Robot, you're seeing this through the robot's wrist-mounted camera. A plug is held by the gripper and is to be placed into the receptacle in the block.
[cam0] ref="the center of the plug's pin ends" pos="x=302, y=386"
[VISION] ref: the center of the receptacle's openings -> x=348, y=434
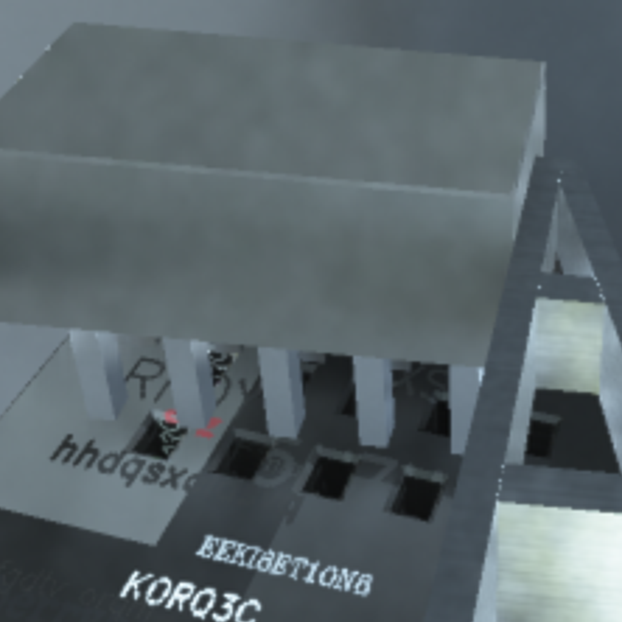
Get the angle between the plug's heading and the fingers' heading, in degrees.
90°
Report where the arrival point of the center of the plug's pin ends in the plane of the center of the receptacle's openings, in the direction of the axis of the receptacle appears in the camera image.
x=304, y=405
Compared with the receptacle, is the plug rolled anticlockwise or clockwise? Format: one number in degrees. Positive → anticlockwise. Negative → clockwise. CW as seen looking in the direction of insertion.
+8
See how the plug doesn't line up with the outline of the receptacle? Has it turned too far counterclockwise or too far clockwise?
counterclockwise
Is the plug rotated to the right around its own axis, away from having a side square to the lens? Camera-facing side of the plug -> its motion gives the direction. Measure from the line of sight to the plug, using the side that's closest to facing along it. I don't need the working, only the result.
No
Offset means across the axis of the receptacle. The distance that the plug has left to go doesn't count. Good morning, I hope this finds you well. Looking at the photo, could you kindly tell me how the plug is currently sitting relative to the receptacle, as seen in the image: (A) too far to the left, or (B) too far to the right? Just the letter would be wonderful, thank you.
A
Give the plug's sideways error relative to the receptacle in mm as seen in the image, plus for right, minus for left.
-3.5 mm
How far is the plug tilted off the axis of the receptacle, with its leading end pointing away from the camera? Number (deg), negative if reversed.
0
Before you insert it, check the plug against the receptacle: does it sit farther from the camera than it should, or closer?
Farther
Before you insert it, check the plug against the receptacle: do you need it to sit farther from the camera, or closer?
Closer
